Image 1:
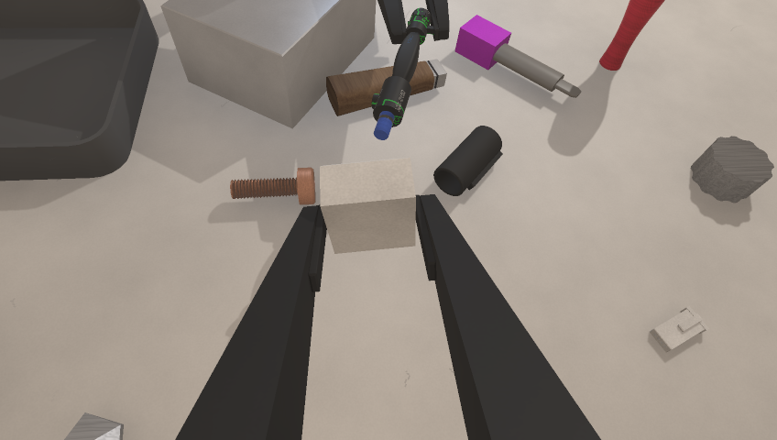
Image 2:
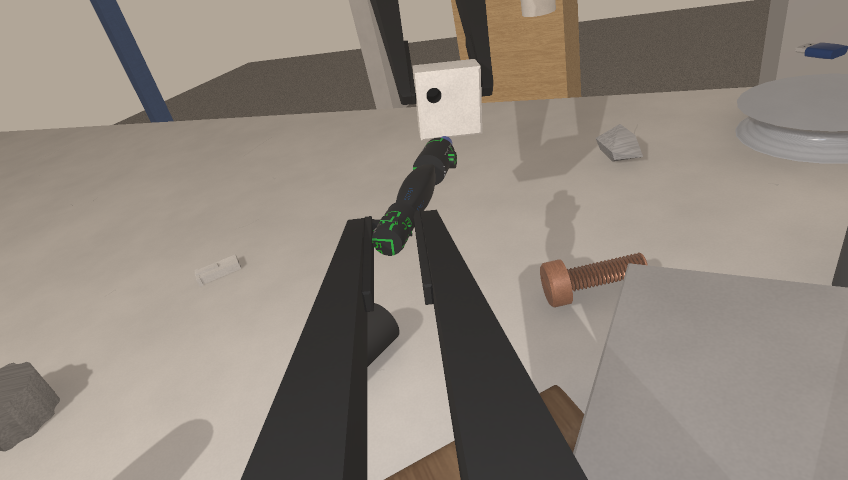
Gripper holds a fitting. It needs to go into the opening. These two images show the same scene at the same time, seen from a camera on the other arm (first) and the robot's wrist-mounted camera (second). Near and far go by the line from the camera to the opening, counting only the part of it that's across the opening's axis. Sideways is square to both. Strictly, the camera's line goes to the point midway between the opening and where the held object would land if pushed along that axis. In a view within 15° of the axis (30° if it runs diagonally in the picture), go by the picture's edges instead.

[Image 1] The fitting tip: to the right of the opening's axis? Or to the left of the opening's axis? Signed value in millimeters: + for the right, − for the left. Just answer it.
-0.9
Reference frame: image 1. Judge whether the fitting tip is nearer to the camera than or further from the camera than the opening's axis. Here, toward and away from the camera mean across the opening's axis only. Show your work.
Image 1: leading end at (380, 135), opening at (387, 176)
Image 2: leading end at (445, 142), opening at (433, 95)
Let g be the gap along the axis, d the offset away from image 1's camera, and s the offset to the right in image 1
s ≈ -0.9 mm
In image 1 it looks 16.0 mm out along the axis: 0.8 g - 0.6 d = 16.0
In image 2 it looks 18.4 mm out along the axis: 0.27 g + 0.92 d - 0.28 s = 18.4
Solving: g = 28.5 mm, d = 11.4 mm
Final answer: further
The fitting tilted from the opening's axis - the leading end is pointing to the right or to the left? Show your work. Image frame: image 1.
Leading end at (380, 135)
50 mm back along its center line: (409, 50)
If it were straight, that would be at (371, 49)
The difference has a component of 37.6 px to the right
At about 2.29 px/mm, that's 37.6 / 2.29 = 16.4 mm
Its rear end leans asin(16.4 / 50) = 19° that way, so its leading end points to the left
Final answer: left
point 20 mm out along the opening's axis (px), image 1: (383, 131)
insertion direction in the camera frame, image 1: [0.09, 0.84, -0.53]
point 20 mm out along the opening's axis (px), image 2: (438, 108)
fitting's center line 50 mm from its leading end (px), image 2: (411, 201)
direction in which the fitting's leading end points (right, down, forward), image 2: [0.25, -0.52, 0.82]
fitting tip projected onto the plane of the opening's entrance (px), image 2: (437, 120)
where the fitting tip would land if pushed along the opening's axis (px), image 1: (387, 196)
